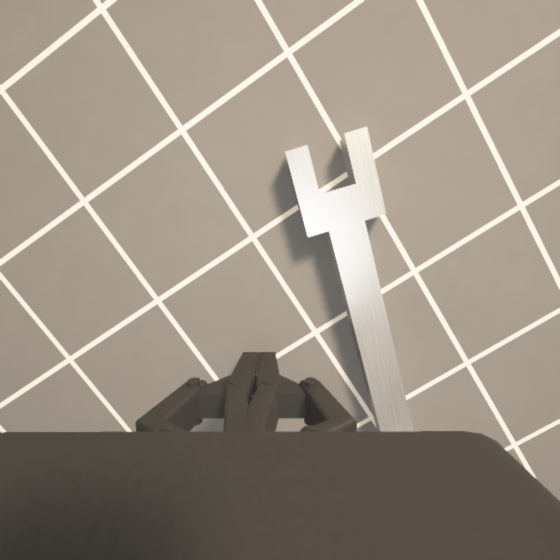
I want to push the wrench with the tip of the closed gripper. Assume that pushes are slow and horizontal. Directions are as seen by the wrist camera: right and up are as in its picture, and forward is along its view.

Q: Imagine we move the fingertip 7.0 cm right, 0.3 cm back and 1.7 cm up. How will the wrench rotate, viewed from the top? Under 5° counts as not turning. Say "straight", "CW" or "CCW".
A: CCW
